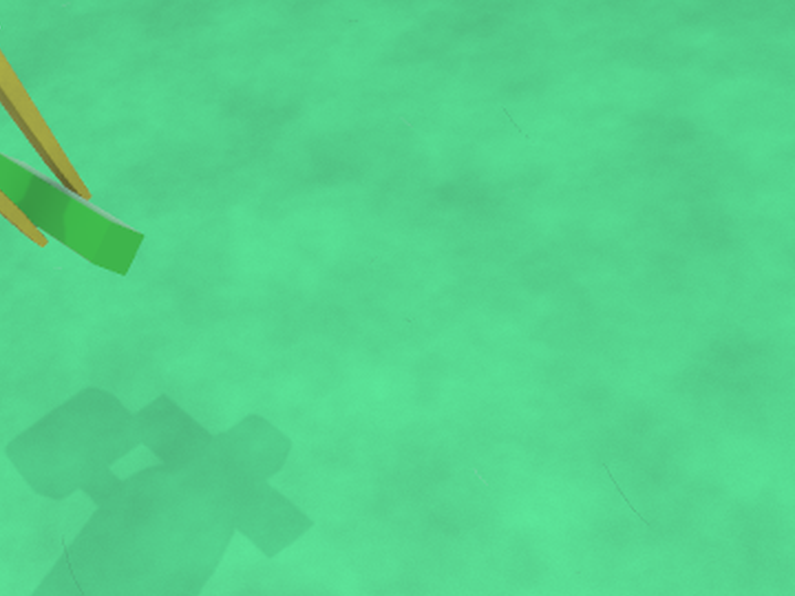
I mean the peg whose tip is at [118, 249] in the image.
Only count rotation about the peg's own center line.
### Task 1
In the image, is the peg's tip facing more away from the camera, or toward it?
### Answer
toward

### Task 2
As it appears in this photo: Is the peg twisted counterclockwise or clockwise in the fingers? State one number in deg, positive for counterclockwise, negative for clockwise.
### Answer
23
